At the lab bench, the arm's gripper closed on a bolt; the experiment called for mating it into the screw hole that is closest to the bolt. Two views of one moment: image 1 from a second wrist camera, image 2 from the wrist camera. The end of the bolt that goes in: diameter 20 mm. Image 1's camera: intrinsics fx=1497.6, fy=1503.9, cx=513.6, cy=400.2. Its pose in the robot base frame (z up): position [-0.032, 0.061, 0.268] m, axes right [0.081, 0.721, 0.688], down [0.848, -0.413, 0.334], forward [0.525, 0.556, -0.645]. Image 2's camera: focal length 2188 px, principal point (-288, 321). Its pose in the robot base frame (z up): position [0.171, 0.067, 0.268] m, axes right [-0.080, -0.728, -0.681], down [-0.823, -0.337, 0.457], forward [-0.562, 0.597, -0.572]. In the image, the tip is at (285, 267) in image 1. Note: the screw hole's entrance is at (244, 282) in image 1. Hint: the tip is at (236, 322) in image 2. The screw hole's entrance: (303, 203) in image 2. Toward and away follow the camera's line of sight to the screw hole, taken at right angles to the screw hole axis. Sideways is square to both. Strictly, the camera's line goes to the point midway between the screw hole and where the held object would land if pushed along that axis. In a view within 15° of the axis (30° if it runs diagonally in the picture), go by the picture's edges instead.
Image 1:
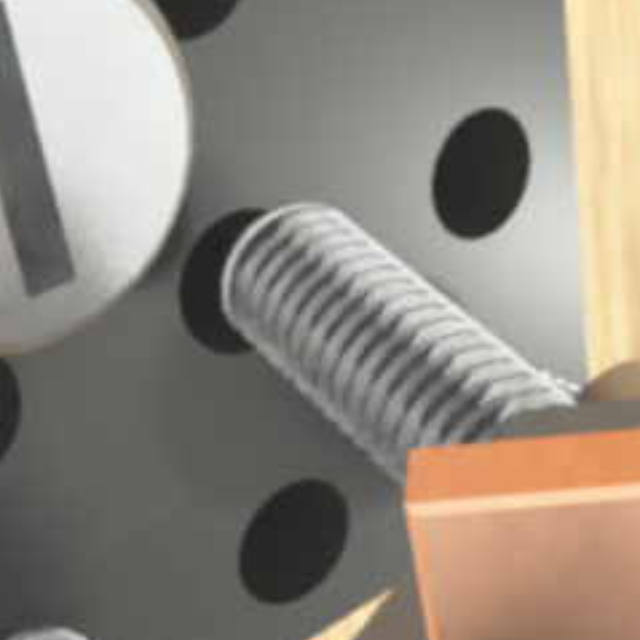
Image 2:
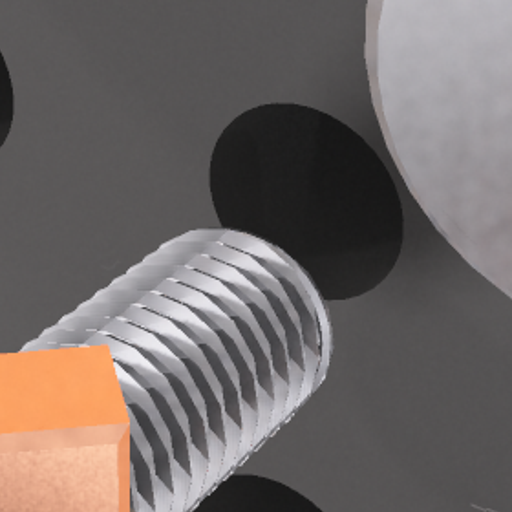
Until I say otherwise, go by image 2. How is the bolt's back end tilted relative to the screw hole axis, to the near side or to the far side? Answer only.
near side
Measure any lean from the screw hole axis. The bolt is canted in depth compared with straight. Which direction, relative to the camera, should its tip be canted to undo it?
Toward the camera
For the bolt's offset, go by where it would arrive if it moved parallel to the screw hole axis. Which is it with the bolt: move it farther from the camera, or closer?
Move it closer to the camera, 4.6 mm.
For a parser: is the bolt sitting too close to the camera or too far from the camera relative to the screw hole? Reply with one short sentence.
It is too far from the camera.
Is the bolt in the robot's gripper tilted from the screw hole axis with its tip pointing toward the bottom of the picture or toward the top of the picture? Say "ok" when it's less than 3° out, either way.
ok
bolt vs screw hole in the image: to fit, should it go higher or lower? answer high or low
high
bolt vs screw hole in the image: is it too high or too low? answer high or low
low
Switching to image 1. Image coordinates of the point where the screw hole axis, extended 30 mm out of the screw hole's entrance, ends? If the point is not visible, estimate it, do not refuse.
(382, 351)
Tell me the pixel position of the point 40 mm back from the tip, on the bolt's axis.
(469, 428)
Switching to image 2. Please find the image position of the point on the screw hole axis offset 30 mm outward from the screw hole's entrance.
(122, 349)
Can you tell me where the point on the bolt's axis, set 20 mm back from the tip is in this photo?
(137, 404)
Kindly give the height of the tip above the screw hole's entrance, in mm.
12.5 mm
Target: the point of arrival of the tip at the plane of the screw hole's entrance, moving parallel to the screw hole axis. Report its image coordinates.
(307, 263)
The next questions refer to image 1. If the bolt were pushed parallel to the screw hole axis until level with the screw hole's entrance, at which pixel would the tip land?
(230, 241)
